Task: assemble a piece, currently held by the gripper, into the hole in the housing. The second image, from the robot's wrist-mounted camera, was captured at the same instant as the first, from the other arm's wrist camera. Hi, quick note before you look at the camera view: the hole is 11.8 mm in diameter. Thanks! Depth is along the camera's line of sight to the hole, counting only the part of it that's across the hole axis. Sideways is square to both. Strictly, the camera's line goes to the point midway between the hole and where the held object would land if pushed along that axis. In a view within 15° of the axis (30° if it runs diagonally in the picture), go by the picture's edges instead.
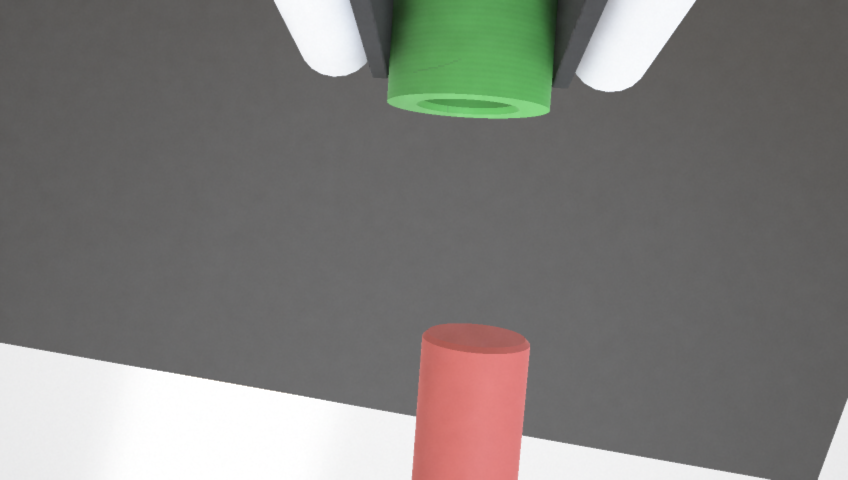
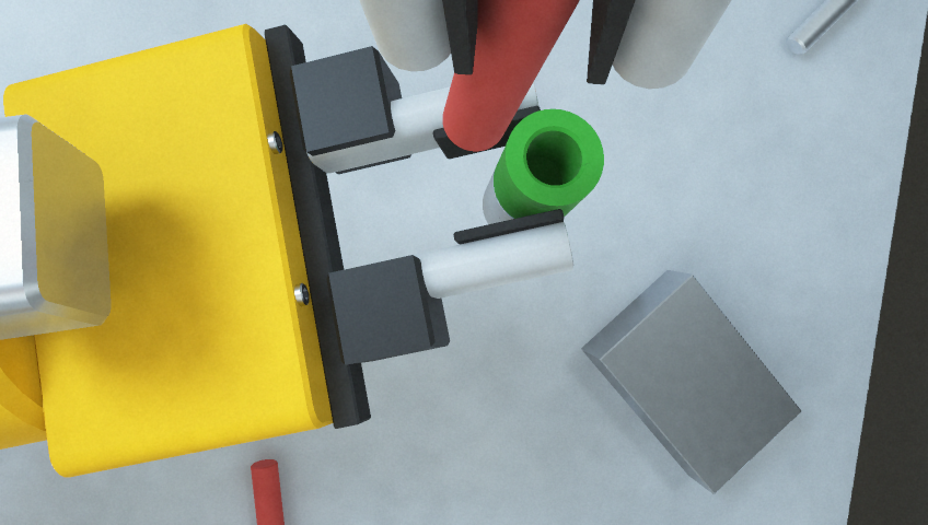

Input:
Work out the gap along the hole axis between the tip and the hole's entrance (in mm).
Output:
25.7
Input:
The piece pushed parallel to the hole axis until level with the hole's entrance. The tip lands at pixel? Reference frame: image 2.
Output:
[462, 161]
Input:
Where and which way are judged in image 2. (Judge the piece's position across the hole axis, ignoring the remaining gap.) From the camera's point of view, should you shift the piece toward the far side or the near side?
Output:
The far side
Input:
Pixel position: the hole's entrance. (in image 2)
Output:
[555, 156]
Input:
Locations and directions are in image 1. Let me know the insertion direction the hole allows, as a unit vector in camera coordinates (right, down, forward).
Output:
[0.06, -1.00, -0.06]
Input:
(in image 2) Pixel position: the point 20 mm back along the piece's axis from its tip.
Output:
[492, 77]
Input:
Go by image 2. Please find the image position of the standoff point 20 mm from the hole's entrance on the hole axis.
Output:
[576, 126]
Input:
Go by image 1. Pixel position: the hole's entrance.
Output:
[467, 107]
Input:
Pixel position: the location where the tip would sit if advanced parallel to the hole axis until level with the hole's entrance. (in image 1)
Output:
[493, 81]
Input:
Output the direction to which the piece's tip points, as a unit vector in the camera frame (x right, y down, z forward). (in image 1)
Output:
[0.07, -0.99, -0.10]
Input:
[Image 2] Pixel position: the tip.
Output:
[474, 121]
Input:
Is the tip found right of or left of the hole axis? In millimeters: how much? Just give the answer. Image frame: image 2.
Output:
16.6 mm left
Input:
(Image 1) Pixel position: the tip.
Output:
[476, 334]
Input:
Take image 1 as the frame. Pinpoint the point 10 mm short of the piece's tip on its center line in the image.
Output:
[468, 428]
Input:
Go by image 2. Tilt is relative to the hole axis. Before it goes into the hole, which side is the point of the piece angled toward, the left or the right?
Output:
It's angled toward the left.
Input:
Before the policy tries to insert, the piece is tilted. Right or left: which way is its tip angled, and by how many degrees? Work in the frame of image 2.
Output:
Left, 2 degrees
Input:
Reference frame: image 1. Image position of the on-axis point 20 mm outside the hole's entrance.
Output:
[457, 261]
